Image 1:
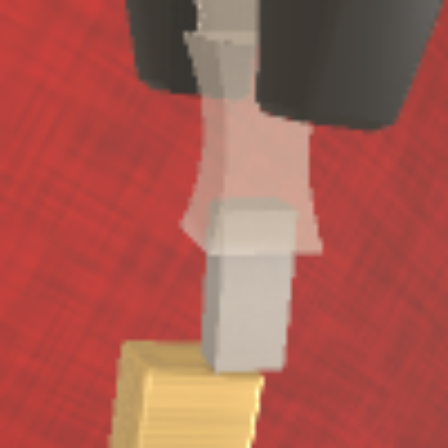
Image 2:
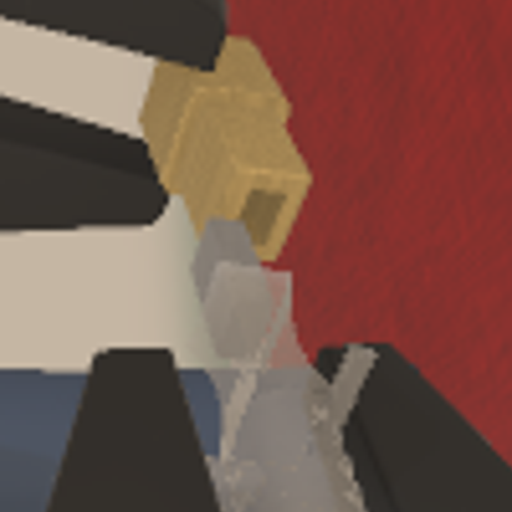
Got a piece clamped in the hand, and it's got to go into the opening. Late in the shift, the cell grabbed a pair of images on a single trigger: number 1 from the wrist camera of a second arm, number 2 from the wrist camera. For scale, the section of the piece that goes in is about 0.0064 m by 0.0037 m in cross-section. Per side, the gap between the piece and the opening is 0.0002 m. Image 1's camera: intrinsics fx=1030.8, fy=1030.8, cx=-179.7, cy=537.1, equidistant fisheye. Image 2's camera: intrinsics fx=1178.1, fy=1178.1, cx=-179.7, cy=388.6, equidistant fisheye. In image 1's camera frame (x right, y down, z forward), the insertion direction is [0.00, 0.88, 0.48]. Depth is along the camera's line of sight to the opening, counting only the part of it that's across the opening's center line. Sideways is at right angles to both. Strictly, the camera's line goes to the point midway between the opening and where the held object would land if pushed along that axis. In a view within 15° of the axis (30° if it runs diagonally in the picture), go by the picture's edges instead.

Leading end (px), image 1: (241, 362)
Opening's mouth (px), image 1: (191, 356)
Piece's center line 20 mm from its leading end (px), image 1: (255, 133)
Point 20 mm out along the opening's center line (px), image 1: (216, 130)
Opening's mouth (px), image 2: (257, 218)
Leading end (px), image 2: (216, 244)
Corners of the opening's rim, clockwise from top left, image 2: (250, 188), (287, 193), (264, 246), (228, 241)
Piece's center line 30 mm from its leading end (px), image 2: (284, 454)
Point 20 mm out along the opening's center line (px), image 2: (319, 363)
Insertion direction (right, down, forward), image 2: [-0.01, -0.73, 0.69]
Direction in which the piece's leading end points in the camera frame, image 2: [0.08, -0.64, 0.76]
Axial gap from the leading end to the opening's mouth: 0.8 mm
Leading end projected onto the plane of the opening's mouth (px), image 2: (214, 239)
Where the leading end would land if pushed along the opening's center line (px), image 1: (239, 371)
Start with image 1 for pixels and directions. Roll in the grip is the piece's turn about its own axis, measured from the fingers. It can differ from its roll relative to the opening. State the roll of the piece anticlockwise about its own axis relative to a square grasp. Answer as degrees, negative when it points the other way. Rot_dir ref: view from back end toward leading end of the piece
-7
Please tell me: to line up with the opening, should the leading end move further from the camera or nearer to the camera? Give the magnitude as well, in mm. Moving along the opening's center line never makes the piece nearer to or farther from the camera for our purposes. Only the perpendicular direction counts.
Further, 2.1 mm
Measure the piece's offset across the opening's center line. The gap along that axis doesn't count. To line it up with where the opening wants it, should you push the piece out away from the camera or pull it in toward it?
Push out
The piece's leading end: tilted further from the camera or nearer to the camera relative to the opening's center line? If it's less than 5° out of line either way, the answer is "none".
Further
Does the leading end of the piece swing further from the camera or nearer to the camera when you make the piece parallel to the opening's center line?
Nearer
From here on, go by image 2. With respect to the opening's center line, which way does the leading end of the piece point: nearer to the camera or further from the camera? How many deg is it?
Further, 8°
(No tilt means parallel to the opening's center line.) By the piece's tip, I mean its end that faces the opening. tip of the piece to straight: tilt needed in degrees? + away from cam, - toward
-8°
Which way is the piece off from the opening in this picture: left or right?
left
